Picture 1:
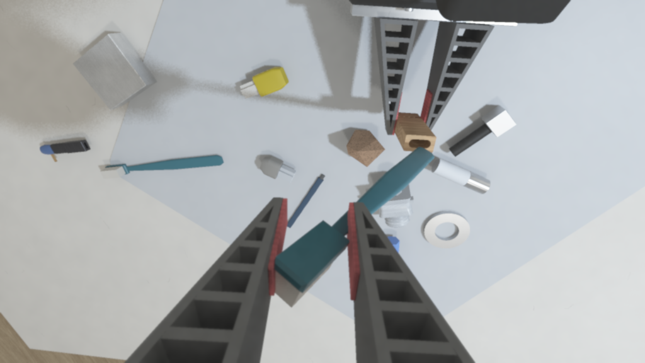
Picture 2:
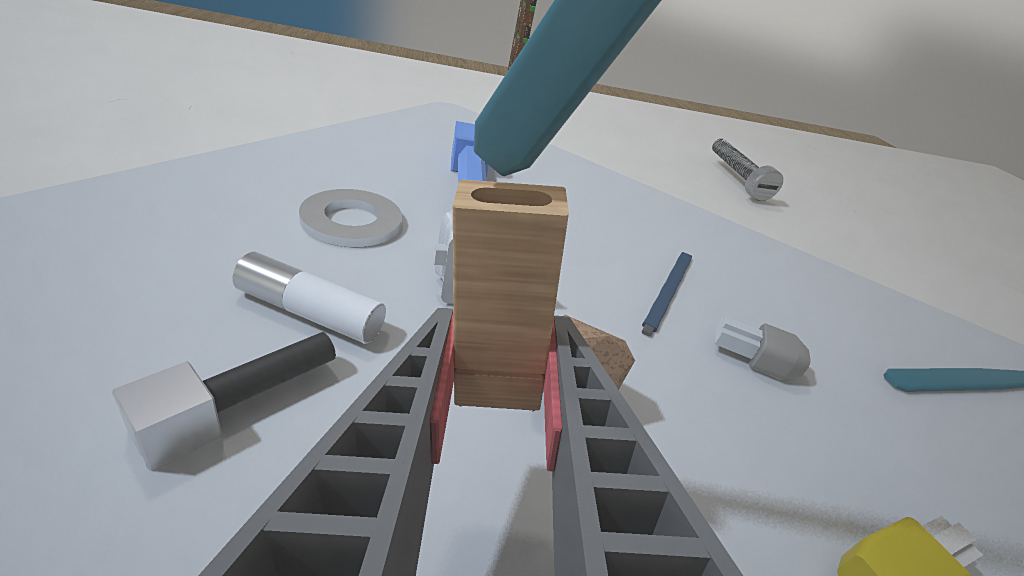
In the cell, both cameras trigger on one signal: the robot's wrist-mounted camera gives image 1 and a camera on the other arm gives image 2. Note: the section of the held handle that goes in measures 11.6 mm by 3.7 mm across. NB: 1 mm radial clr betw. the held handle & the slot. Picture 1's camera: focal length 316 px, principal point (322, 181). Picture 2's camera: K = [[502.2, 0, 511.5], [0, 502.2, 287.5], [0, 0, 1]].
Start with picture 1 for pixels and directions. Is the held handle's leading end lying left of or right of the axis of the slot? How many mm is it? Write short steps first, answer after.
Leading end at (427, 151), slot at (419, 143)
Gap along the axis ≈ 4.5 mm
Pushed straight in, it lands at (425, 148)
Its miss has a component of 6.2 px right
Scale that way ≈ 1.62 px/mm
Offset = 6.2 / 1.62 = 3.8 mm
So: Right, 3.8 mm
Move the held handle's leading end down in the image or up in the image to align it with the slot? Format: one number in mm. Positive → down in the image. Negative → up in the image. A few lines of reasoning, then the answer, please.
Leading end at (427, 151), slot at (419, 143)
Gap along the axis ≈ 4.5 mm
Pushed straight in, it lands at (425, 148)
Its miss has a component of 5.1 px down in the image
Scale that way ≈ 1.51 px/mm
Offset = 5.1 / 1.51 = 3.4 mm
So: -3.4
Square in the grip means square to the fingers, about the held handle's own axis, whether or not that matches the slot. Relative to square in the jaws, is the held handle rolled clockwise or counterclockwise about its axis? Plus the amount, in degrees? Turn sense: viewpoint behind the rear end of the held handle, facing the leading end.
Clockwise, 21°
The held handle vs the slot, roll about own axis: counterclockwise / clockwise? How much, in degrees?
Clockwise, 19°
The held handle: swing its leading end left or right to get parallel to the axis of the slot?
Left
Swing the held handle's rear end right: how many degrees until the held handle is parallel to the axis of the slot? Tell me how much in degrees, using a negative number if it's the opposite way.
30
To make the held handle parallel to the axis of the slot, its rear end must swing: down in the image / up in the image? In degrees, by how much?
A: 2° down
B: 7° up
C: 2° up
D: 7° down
D
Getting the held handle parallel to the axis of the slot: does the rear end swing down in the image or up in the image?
Down
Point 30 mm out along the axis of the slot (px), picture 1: (433, 165)
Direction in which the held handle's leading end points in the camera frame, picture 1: [0.52, -0.30, 0.80]
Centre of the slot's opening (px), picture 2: (511, 196)
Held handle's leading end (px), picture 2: (490, 162)
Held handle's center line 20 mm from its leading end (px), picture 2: (563, 59)
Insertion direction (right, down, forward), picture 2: [-0.06, 0.80, 0.59]
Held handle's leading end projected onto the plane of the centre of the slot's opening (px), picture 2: (489, 186)
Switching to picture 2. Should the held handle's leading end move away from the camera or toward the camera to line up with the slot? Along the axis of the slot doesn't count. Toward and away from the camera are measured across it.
Toward
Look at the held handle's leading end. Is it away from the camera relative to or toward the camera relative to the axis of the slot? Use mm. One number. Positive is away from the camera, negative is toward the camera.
3.3
